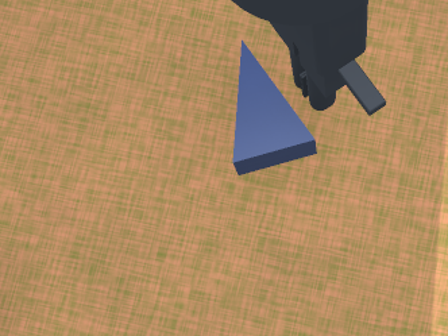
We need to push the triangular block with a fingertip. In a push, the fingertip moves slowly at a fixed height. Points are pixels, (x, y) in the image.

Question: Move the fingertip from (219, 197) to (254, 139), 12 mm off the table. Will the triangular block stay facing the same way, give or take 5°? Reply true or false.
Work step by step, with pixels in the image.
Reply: In the image, it goes mostly up.
The center of mass is at (265, 121).
The push's line passes through the center of mass.
Pushing up, through the center of mass, slides it with almost no turn.
Answer: true
